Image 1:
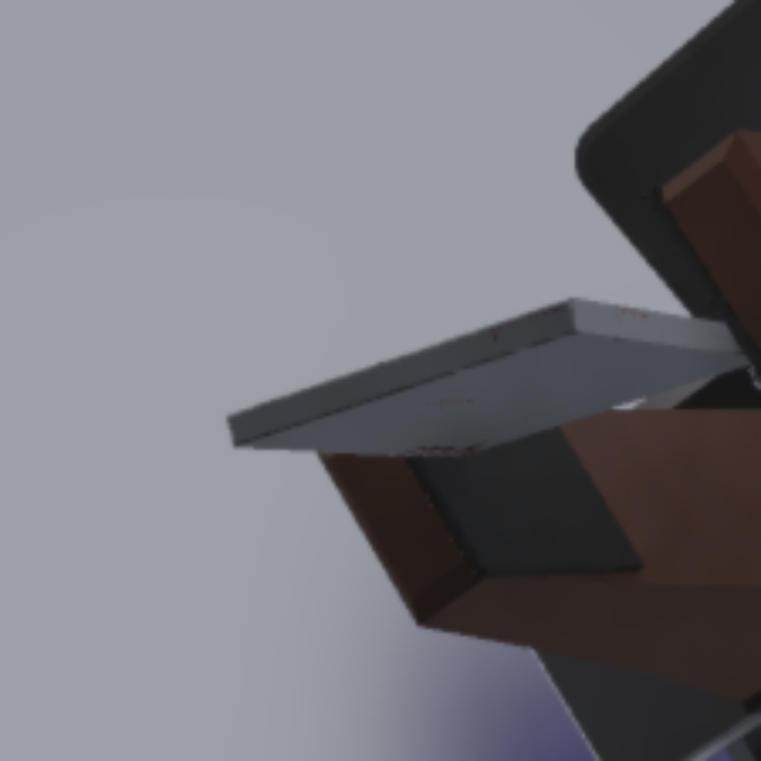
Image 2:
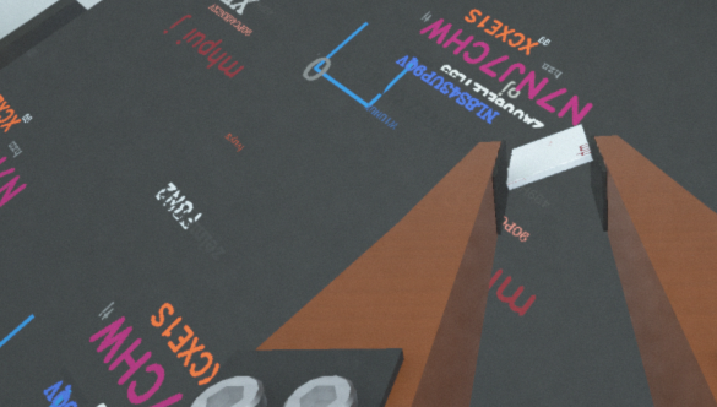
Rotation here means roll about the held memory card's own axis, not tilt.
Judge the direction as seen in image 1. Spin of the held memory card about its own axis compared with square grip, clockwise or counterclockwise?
Clockwise
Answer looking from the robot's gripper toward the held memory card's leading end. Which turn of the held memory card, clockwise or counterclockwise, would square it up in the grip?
Clockwise
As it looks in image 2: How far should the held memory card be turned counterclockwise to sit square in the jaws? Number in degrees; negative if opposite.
-18
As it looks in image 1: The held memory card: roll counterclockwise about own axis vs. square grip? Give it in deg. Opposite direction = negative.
-18
